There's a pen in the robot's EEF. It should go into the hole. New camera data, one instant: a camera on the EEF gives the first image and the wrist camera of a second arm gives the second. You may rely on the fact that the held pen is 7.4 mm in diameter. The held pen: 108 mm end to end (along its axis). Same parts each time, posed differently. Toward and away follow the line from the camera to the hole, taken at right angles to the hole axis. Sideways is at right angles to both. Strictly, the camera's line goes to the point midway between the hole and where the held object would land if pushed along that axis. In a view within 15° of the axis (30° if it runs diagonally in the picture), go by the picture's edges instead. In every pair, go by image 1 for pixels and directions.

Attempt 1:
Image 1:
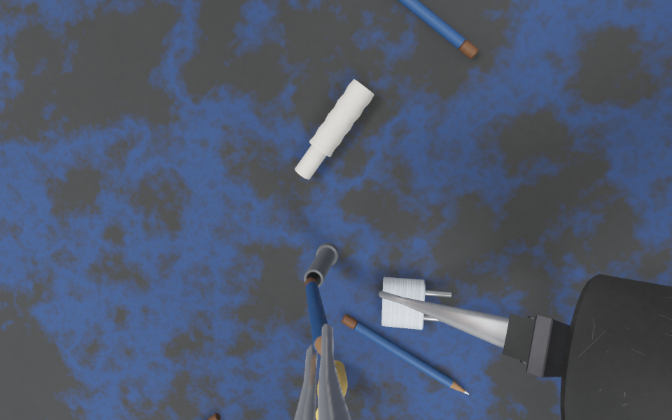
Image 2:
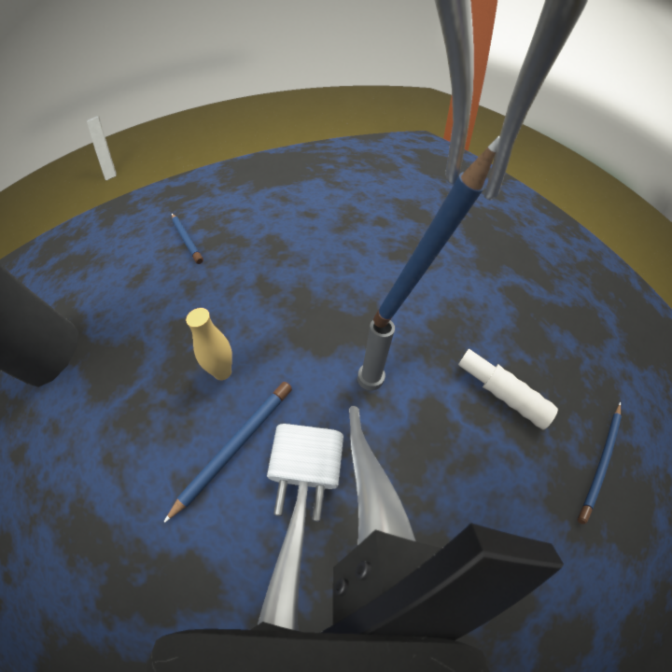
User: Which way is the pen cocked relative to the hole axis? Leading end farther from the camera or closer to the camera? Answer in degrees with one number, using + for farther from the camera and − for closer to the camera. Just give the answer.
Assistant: 15

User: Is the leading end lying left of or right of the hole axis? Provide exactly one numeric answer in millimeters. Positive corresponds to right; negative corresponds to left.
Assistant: 0

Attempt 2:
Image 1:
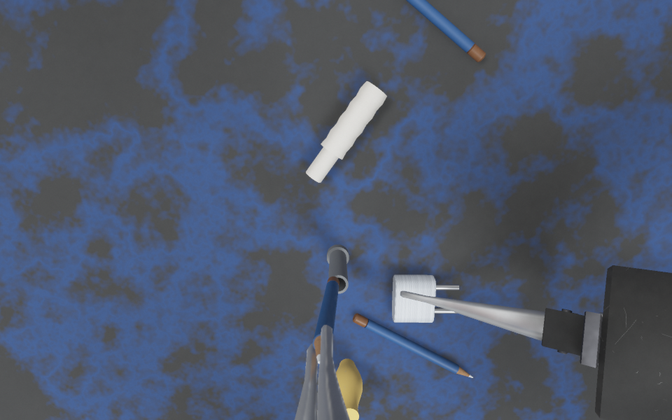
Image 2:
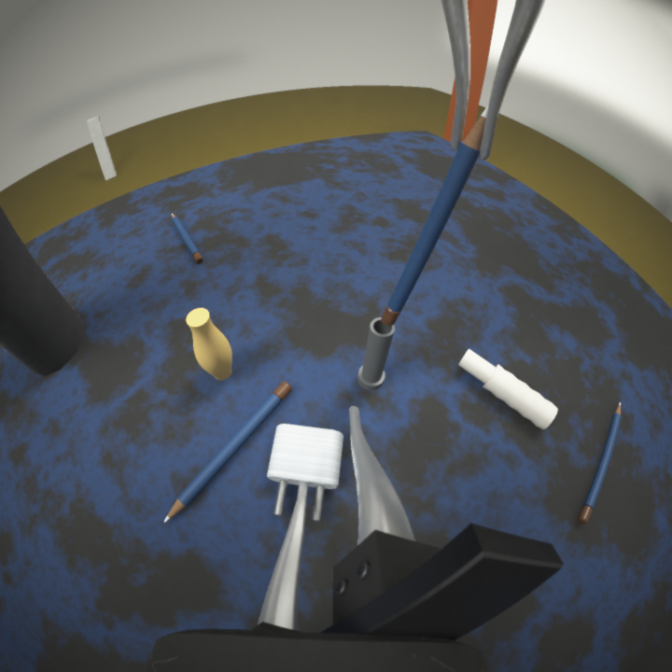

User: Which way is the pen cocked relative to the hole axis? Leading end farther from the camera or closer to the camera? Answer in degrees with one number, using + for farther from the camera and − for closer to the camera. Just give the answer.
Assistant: 10

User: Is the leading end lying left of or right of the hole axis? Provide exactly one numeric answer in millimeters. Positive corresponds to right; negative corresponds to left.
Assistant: -3

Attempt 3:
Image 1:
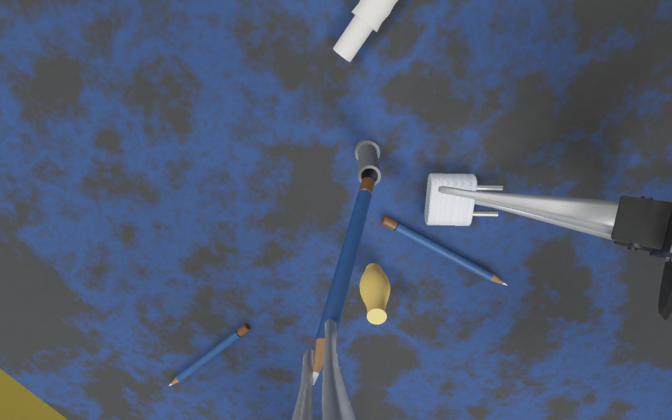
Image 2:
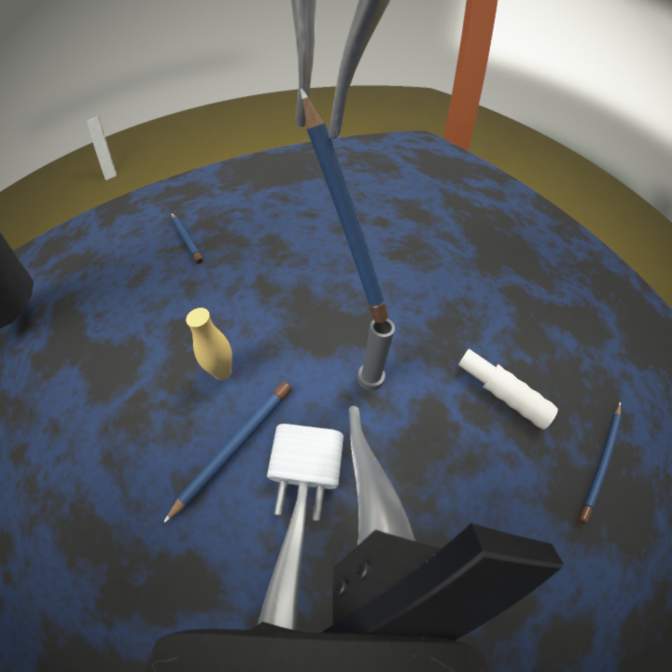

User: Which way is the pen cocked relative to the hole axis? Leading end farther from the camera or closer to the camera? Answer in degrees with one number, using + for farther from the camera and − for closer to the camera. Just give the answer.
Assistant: -21

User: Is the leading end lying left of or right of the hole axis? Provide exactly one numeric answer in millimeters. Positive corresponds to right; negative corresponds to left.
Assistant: -1

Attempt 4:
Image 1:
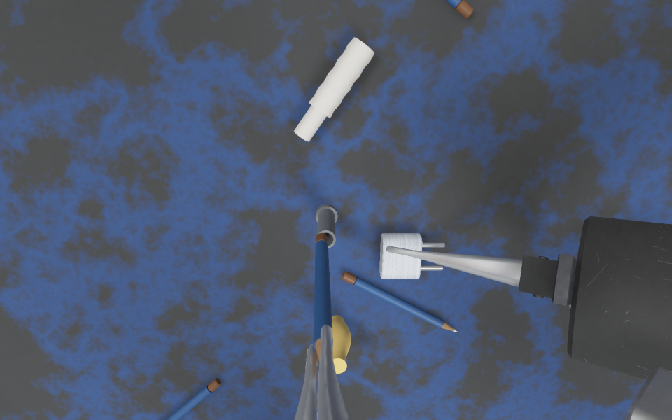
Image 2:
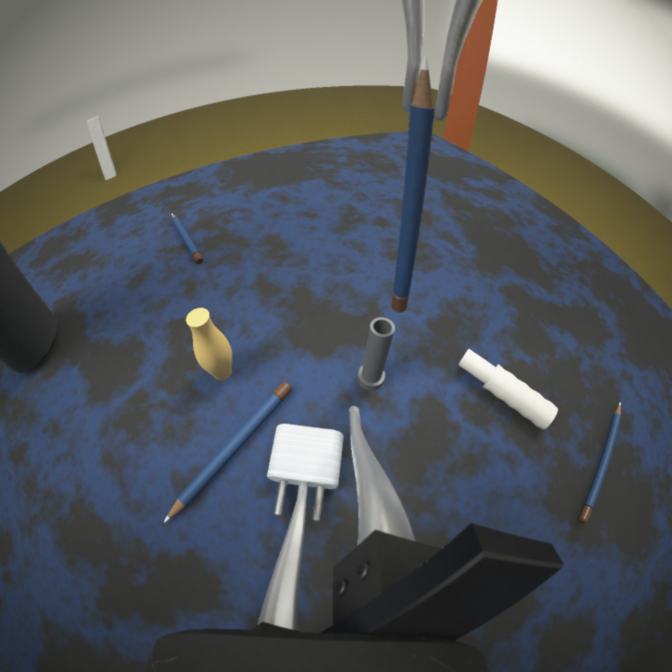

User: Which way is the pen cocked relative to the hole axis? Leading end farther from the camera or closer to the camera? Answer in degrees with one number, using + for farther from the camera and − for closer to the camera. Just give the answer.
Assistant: -4

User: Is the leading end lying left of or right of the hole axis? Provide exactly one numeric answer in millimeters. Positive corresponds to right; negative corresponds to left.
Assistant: -3
